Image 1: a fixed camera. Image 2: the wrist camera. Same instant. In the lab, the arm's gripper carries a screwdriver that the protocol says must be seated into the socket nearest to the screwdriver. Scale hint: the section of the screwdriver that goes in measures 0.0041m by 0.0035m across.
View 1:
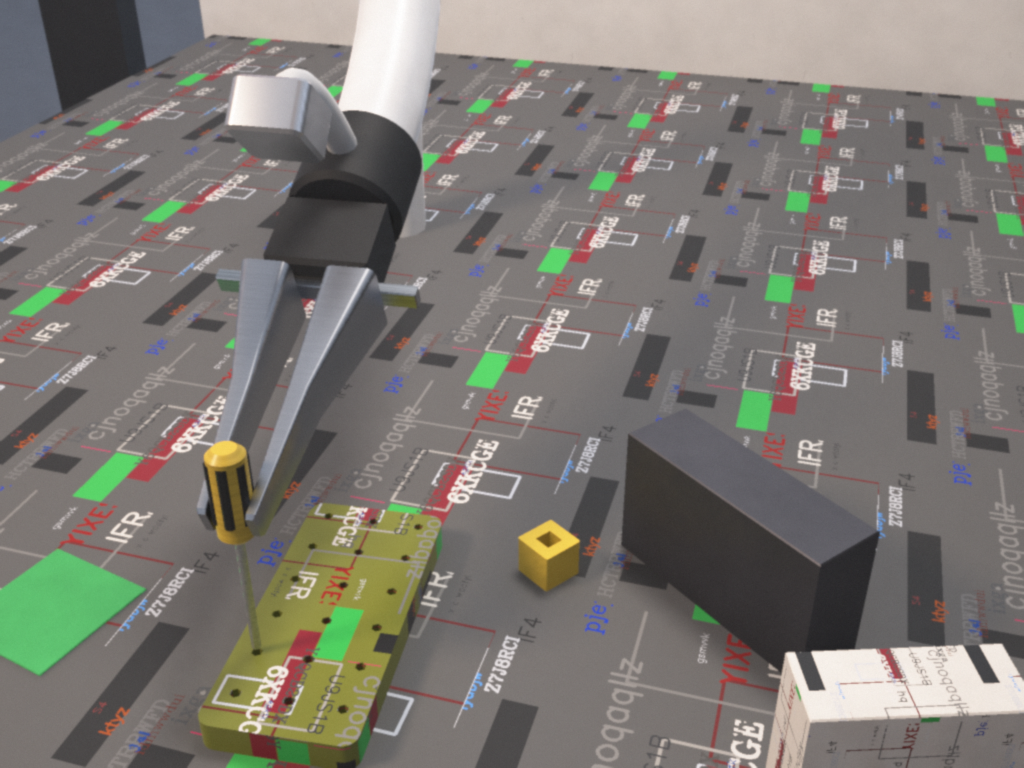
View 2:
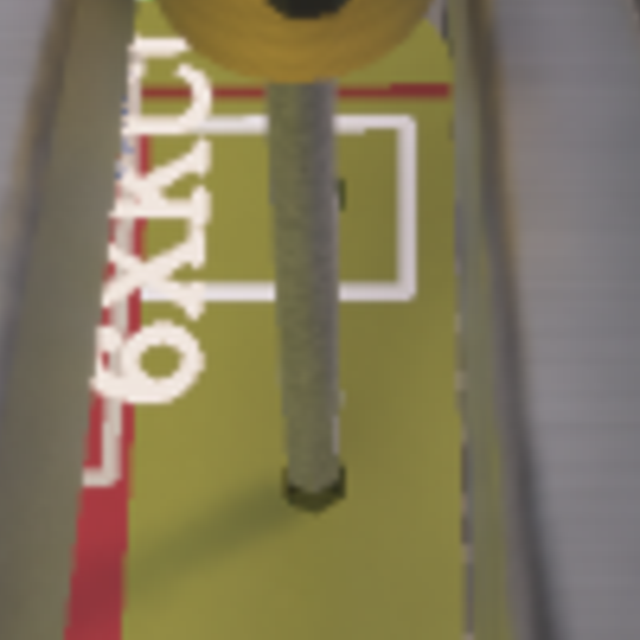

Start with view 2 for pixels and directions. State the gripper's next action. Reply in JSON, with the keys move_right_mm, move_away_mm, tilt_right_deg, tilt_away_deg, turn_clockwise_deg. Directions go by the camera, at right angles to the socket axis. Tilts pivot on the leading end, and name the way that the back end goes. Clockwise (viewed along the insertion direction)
{"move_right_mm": 0.0, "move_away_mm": 0.2, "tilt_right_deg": 0, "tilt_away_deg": 0, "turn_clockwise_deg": 0}
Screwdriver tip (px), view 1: x=256, y=646
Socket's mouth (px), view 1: x=257, y=651
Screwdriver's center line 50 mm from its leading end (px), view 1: x=241, y=554
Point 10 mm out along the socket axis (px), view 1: x=254, y=634
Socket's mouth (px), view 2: x=313, y=482
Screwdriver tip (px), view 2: x=313, y=468
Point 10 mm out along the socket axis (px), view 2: x=311, y=417
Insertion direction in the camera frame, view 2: [-0.01, 0.66, 0.75]
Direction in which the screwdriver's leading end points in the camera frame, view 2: [-0.01, 0.65, 0.76]
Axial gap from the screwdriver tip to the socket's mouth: 3 mm
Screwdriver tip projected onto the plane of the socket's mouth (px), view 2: x=313, y=484
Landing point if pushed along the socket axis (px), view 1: x=257, y=651

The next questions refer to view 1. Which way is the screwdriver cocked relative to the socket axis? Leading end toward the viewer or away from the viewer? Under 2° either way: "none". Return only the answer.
none
